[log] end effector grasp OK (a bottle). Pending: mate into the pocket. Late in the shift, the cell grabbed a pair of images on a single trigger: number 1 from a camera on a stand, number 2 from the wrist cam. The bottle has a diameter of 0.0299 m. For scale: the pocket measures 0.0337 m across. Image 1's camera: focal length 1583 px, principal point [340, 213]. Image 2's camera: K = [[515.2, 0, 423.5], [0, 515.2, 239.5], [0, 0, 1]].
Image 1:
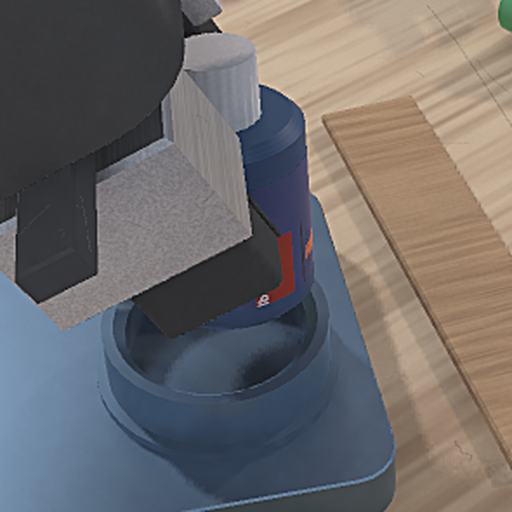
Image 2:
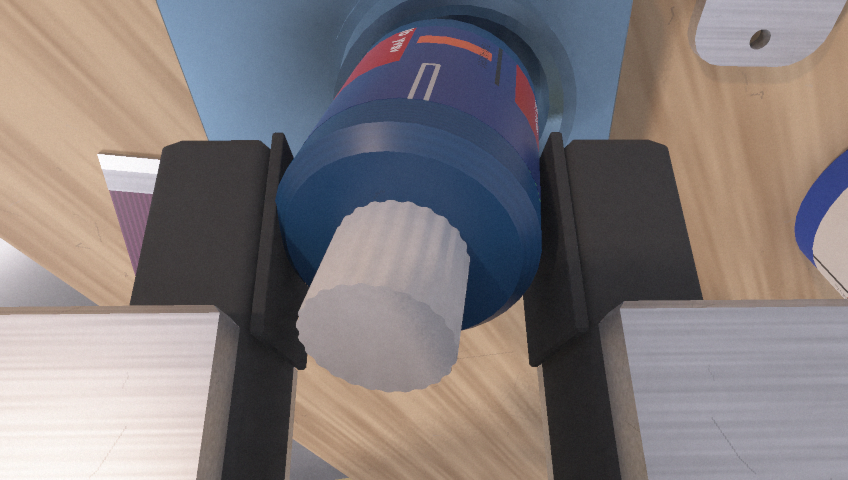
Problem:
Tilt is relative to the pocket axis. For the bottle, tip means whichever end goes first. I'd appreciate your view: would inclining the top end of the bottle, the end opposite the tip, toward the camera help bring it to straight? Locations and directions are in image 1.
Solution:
Yes

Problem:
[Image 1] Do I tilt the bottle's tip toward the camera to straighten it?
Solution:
No.

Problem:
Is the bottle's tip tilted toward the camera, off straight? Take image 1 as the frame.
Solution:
Yes.

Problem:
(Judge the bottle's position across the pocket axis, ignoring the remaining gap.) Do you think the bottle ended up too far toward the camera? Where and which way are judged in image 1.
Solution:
No

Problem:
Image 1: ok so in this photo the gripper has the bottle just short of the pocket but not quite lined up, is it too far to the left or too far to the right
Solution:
too far to the right

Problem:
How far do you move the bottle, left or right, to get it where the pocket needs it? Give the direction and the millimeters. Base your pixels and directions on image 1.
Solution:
3.8 mm left
